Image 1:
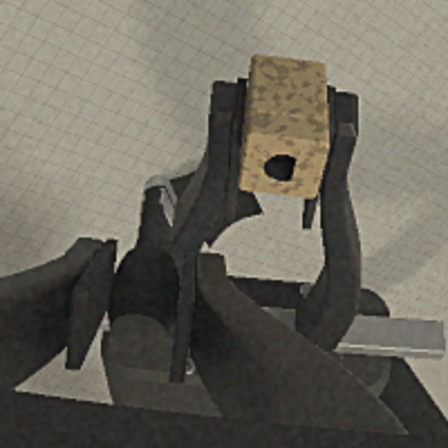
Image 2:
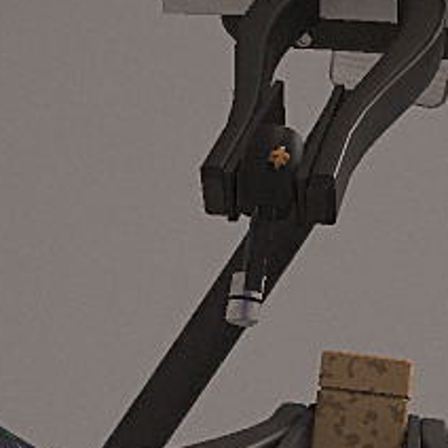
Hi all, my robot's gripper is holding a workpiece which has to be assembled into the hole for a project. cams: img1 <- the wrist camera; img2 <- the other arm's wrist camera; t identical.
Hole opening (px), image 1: [282, 168]
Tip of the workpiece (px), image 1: [162, 187]
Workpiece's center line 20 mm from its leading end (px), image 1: [149, 266]
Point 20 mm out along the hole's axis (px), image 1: [280, 253]
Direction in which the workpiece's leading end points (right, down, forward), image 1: [0.10, -0.65, 0.75]
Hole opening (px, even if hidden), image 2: [370, 358]
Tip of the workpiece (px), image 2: [244, 322]
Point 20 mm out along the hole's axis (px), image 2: [384, 244]
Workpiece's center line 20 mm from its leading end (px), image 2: [263, 211]
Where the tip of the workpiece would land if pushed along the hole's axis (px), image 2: [241, 341]
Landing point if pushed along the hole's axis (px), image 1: [164, 175]
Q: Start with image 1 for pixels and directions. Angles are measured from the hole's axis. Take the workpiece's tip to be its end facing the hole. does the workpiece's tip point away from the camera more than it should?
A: yes
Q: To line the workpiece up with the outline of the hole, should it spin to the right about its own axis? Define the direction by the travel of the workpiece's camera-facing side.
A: Yes
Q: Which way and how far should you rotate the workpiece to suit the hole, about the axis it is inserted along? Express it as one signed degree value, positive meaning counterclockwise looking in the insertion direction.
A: -23°
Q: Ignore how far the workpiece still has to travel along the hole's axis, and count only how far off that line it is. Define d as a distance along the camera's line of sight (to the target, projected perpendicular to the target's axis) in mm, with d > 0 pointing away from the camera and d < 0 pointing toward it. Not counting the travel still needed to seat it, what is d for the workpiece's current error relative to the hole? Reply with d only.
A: 5
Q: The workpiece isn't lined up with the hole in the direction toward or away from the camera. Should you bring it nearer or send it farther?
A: Nearer
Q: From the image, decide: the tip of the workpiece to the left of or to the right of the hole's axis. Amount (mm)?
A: 22 mm left
